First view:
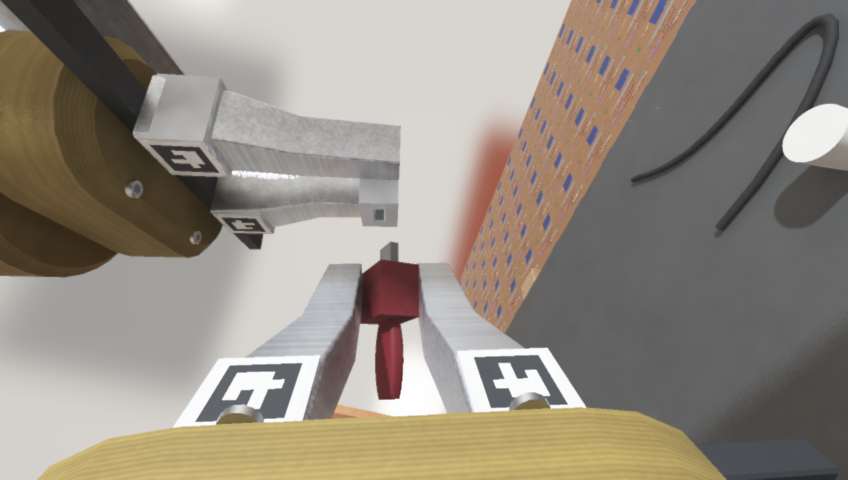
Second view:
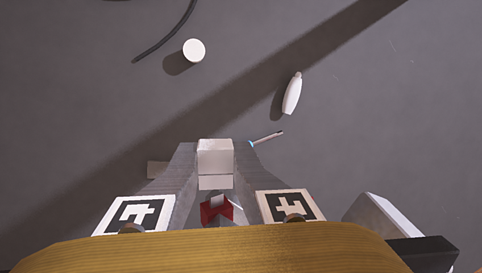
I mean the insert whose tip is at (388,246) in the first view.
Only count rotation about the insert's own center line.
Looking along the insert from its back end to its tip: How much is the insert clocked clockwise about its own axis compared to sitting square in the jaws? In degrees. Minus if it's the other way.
24
